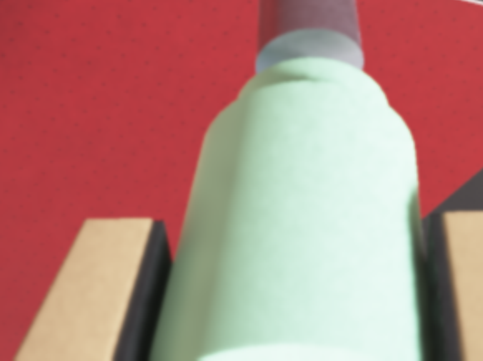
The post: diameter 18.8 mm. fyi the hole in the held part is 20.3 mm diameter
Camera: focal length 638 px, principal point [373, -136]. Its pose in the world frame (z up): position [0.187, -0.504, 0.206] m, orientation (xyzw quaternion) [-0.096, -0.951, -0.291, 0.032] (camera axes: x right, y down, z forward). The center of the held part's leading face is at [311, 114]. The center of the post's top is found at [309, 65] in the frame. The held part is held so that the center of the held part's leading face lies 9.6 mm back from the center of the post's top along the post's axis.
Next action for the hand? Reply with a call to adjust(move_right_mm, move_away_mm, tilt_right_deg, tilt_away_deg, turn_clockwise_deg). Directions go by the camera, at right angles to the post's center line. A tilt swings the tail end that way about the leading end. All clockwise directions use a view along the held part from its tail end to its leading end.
adjust(0.0, -0.3, 5, 7, 0)

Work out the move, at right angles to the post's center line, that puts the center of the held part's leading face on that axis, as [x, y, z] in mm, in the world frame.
[-0.1, -0.3, 0.0]

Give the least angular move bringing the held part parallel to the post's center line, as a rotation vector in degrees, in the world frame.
[-8, -4, 0]

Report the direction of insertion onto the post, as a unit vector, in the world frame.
[0.00, 0.00, -1.00]

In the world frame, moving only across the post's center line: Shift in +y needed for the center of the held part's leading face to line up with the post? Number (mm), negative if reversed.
-0.3

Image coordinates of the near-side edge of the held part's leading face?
[310, 57]

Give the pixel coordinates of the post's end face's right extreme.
[363, 61]

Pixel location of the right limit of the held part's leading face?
[388, 113]

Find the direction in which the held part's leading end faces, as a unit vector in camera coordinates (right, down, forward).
[-0.03, -0.44, 0.90]

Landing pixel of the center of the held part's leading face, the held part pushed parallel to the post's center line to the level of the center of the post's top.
[309, 67]
